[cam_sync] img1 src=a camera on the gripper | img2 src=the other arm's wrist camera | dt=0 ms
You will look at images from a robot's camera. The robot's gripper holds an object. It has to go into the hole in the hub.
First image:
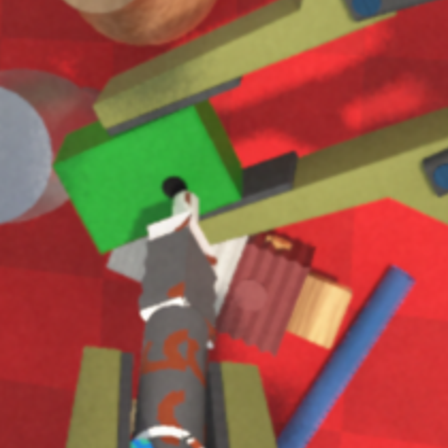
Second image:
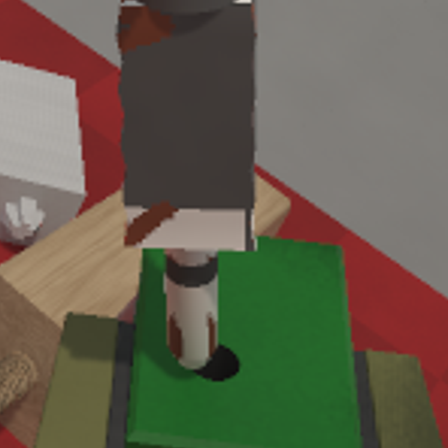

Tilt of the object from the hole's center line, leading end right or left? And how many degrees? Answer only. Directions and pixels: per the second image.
Right, 7°
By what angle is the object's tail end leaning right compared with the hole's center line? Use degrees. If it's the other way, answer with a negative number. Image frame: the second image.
-7
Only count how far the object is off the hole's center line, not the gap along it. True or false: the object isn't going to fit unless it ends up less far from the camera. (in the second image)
False
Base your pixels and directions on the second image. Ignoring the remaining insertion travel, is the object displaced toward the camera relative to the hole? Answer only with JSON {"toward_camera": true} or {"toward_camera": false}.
{"toward_camera": true}
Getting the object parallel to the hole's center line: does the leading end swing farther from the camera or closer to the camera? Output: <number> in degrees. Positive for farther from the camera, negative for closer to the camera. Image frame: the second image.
1
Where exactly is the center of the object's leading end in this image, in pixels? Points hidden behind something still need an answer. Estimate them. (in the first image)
(186, 197)
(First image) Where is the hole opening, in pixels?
(174, 187)
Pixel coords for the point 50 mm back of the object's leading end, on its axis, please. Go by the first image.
(172, 385)
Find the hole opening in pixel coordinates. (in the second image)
(213, 361)
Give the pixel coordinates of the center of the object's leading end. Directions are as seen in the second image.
(192, 358)
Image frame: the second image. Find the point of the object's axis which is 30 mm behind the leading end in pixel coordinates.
(188, 69)
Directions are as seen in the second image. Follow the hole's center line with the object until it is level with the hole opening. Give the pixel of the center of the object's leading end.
(190, 371)
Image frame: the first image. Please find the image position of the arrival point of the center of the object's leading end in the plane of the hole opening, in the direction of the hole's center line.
(187, 193)
